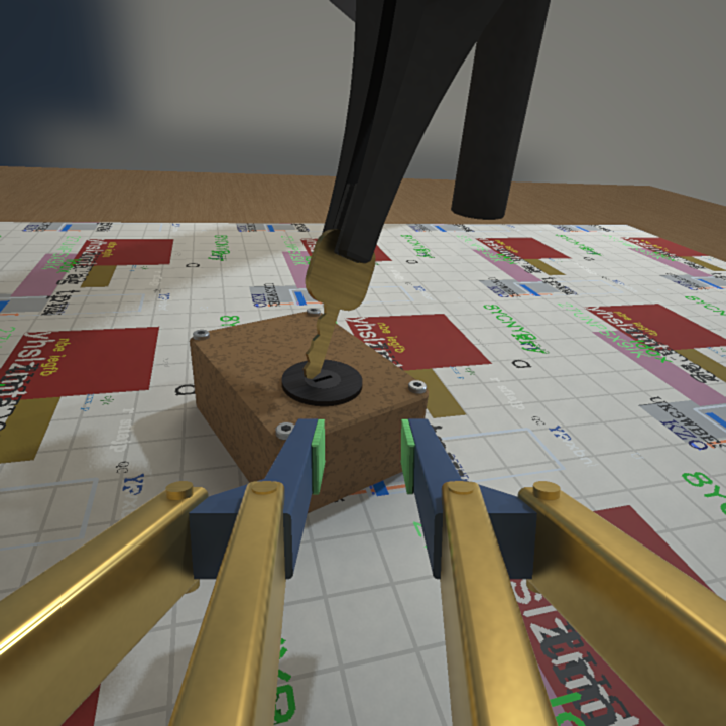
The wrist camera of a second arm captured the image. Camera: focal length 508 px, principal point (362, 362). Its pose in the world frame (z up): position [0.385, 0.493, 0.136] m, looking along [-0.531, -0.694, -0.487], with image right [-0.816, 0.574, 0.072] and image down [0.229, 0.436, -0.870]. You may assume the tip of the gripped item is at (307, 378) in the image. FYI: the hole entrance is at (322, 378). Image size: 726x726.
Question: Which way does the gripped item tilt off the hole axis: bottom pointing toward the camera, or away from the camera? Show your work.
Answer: If it were straight, the gripped item would be seen about 59° from end-on
It's seen about 83° from end-on
Its rear end leans 83 - 59 = 24° away from the camera, so its bottom points toward the camera
Answer: Toward
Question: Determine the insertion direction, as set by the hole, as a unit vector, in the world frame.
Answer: [0.00, 0.00, -1.00]
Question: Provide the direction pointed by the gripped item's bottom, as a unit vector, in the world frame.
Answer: [0.43, 0.19, -0.88]
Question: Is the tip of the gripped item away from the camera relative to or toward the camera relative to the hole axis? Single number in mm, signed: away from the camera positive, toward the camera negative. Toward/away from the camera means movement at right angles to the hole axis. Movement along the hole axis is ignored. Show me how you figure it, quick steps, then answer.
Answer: Bottom at (307, 378), hole at (322, 378)
Gap along the axis ≈ 2.5 mm
Pushed straight in, it lands at (307, 383)
Its miss has a component of 5.4 px toward the camera
Scale that way ≈ 1.4 px/mm
Offset = 5.4 / 1.4 = 3.9 mm
Answer: -3.9
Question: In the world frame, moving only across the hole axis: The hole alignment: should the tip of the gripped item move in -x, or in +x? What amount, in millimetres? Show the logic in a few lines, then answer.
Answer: Move right ≈ 5.4 mm, along [-0.85, 0.52, 0.00]
Move away from the camera ≈ 3.8 mm, along [-0.52, -0.85, 0.00]
x: 5.4 × -0.85 + 3.8 × -0.52 = -6.6 mm
Answer: 6.6 mm -x
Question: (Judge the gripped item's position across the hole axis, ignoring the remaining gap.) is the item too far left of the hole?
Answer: yes
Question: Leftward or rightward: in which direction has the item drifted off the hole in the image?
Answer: Leftward
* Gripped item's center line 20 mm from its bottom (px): (324, 325)
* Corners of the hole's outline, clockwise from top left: (312, 380), (330, 375), (332, 377), (314, 382)
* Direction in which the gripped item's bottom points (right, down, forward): [-0.31, 0.95, 0.07]
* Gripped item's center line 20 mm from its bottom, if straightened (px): (309, 328)
